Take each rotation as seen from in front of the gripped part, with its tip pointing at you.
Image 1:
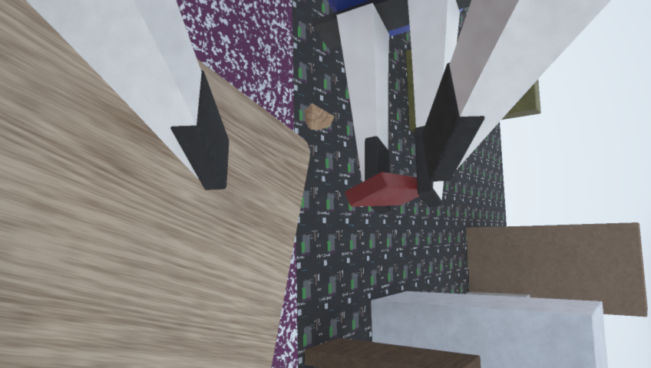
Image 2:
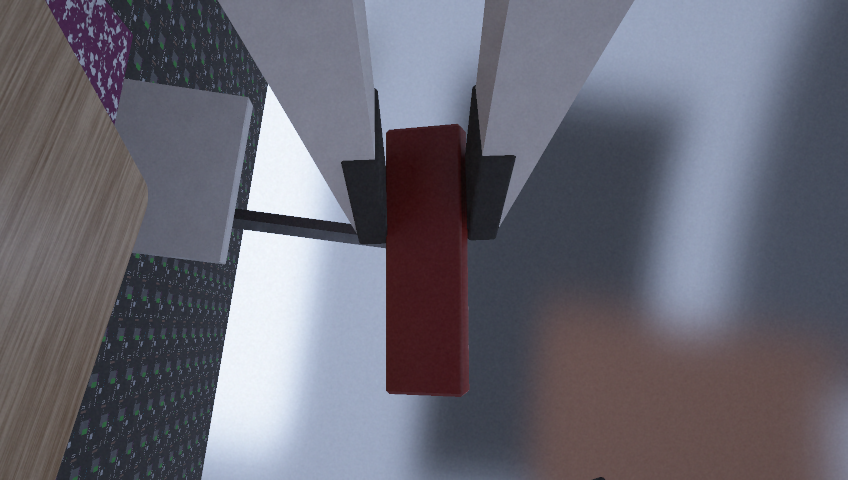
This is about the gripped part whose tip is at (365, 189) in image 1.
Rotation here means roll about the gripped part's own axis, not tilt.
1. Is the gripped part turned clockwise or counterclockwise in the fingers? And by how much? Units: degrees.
18° counterclockwise

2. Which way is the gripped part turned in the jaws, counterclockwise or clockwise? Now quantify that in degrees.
18° counterclockwise

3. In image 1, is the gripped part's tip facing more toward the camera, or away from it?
Toward
